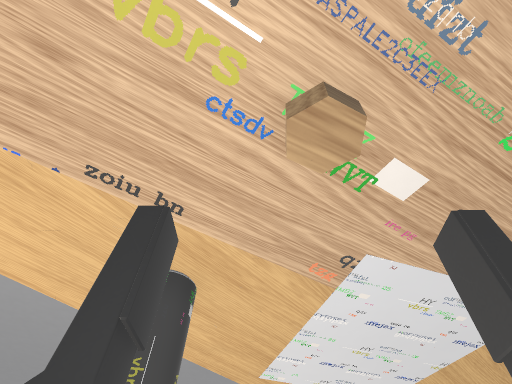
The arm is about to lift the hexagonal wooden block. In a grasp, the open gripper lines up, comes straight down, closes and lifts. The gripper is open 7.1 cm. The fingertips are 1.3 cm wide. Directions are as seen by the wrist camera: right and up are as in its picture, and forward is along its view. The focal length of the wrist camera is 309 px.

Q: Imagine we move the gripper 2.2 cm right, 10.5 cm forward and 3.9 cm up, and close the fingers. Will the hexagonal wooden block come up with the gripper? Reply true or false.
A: true

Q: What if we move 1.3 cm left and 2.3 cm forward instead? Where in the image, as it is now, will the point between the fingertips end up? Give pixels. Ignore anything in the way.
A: (257, 218)

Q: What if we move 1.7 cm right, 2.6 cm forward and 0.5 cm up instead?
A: (343, 203)

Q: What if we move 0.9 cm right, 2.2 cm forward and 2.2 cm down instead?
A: (320, 282)

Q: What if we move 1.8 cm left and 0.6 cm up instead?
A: (238, 204)

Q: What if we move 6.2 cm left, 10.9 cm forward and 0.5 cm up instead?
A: (176, 199)

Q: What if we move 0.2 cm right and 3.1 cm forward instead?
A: (296, 216)

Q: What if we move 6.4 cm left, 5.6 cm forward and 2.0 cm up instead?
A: (143, 168)
